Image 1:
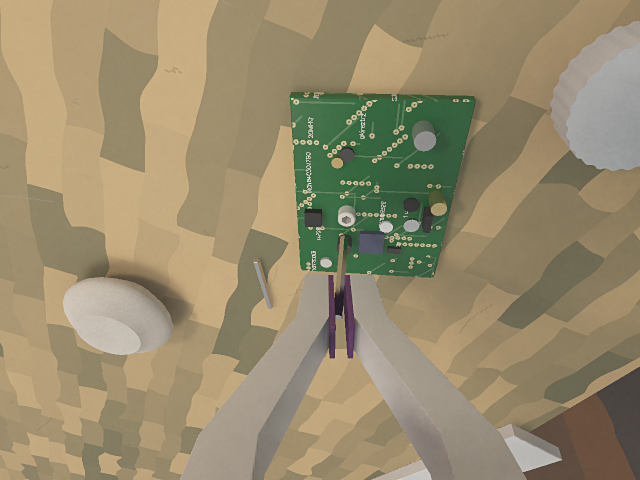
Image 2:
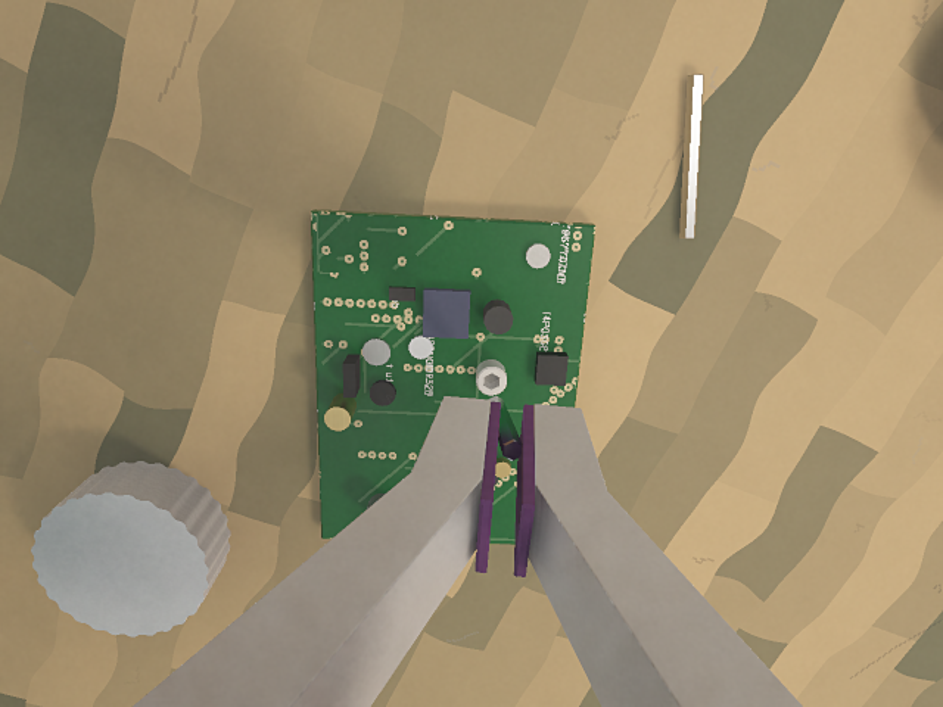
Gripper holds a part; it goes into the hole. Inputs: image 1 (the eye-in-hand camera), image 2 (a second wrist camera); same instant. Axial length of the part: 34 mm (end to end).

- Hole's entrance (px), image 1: [346, 220]
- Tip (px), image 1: [344, 237]
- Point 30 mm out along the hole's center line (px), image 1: [342, 272]
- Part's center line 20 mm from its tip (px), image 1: [340, 281]
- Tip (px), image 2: [495, 403]
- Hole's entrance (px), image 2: [491, 381]
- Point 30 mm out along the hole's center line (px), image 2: [500, 441]
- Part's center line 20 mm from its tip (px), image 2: [504, 427]
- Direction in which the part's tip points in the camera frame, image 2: [-0.04, -0.13, 0.99]
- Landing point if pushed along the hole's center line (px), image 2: [492, 383]
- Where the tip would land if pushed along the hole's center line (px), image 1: [345, 219]
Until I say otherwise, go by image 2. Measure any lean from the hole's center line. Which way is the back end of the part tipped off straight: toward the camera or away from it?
The back end is tipped toward the camera.
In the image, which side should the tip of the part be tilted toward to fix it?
Right
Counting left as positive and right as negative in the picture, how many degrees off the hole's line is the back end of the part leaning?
-3°
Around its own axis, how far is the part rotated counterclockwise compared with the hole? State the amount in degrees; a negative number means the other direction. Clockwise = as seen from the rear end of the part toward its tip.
-1
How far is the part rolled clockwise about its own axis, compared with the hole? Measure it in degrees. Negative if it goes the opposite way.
1
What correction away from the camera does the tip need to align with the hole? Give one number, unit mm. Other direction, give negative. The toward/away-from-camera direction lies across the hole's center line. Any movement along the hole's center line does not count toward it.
-0.4
